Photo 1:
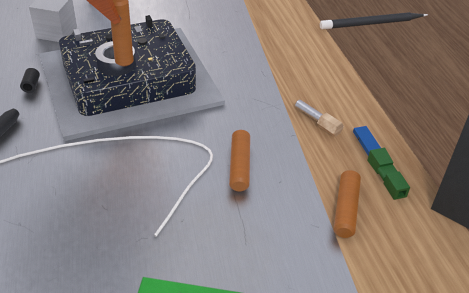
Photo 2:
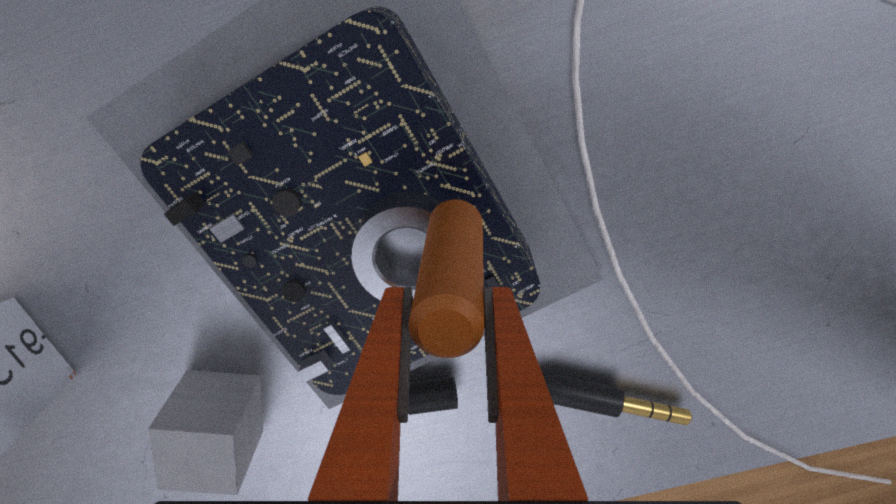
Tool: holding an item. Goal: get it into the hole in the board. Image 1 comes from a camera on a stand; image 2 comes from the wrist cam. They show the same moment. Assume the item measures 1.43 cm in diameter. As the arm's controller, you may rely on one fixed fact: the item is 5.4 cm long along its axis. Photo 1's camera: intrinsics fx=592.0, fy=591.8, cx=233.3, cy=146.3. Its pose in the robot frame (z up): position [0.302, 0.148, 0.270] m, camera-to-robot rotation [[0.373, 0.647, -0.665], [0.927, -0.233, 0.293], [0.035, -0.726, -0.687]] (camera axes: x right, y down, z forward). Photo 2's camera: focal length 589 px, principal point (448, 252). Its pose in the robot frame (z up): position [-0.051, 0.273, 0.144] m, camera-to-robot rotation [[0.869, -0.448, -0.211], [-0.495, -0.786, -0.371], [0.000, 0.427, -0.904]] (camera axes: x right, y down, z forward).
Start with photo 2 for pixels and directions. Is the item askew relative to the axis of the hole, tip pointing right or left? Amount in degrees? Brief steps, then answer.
Tip at (456, 221)
50 mm back along its center line: (446, 321)
If it were straight, that would be at (459, 320)
The difference has a component of 12.3 px left
At about 5.19 px/mm, that's 12.3 / 5.19 = 2.4 mm
Its rear end leans asin(2.4 / 50) = 3° that way, so its tip points right
So: right, 3°

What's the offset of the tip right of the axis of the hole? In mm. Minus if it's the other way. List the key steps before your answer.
Tip at (456, 221), hole at (407, 259)
Gap along the axis ≈ 0.4 mm
Pushed straight in, it lands at (455, 221)
Its miss has a component of 46.1 px right
Scale that way ≈ 3.65 px/mm
Offset = 46.1 / 3.65 = 12.6 mm
So: 12.6

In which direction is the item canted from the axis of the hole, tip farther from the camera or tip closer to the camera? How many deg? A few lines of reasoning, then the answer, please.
If it were straight, the item would be seen about 22° from end-on
It's seen about 23° from end-on
Its rear end leans 23 - 22 = 1° farther from the camera, so its tip points closer to the camera
So: closer, 1°

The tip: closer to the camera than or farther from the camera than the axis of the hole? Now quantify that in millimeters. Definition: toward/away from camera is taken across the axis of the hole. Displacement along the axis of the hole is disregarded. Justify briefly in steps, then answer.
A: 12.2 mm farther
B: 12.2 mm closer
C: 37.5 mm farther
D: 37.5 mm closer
Photo 2: tip at (456, 221), hole at (407, 259)
Photo 1: tip at (124, 62), hole at (115, 51)
Let g be the gap along the axis, d the offset away from photo 2's camera, and s the offset to the right in photo 2
s ≈ 12.6 mm
In photo 2 it looks -11.7 mm out along the axis: 0.44 g + 0.89 d - 0.08 s = -11.7
In photo 1 it looks -8.9 mm out along the axis: 0.83 g + 0.23 d - 0.51 s = -8.9
Solving: g = 0.4 mm, d = -12.2 mm
So: B
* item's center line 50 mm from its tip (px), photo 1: (118, 4)
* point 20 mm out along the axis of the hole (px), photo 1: (112, 30)
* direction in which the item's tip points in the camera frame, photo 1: [-0.04, 0.76, 0.65]
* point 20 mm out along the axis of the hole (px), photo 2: (402, 294)
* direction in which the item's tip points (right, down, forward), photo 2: [0.05, -0.43, 0.90]
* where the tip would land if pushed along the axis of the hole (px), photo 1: (124, 63)
